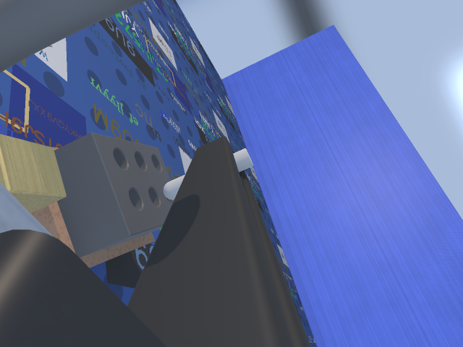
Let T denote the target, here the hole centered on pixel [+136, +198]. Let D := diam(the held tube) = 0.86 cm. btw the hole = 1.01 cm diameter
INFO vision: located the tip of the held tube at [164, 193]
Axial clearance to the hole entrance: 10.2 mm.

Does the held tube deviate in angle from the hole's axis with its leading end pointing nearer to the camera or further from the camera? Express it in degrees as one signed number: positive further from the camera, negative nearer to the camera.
-4
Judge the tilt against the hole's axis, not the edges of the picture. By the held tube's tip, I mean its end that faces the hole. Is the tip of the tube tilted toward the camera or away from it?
toward
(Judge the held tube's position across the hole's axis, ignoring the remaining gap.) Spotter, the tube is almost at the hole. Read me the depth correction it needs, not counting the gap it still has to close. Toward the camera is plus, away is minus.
+6.8 mm
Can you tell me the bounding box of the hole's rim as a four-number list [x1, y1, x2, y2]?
[129, 188, 142, 209]
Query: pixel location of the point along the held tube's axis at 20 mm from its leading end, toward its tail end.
[204, 176]
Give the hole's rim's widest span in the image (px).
23
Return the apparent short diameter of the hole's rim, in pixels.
10
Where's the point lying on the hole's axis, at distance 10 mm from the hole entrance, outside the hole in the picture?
[156, 190]
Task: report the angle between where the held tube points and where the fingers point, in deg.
95
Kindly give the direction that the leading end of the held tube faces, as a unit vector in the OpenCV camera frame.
[-0.91, 0.39, 0.11]
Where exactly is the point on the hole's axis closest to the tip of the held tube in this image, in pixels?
[156, 190]
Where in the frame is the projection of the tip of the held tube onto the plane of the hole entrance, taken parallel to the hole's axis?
[145, 202]
